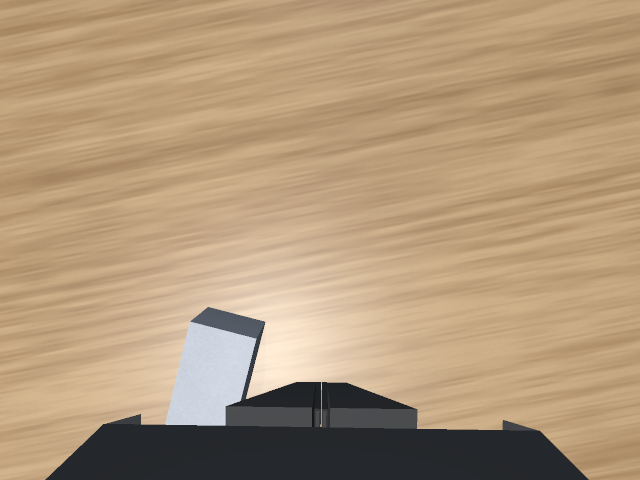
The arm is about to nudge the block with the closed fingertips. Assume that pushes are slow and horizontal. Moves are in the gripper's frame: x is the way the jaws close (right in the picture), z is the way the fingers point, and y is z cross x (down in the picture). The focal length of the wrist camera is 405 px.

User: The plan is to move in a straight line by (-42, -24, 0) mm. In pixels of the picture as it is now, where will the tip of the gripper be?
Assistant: (199, 335)

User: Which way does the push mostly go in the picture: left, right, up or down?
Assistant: left

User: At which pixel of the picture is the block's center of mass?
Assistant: (216, 379)

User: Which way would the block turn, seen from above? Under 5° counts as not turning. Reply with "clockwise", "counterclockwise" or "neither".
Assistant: counterclockwise

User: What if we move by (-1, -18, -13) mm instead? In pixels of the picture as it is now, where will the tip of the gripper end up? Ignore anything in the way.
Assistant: (317, 369)

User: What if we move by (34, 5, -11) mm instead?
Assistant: (427, 437)
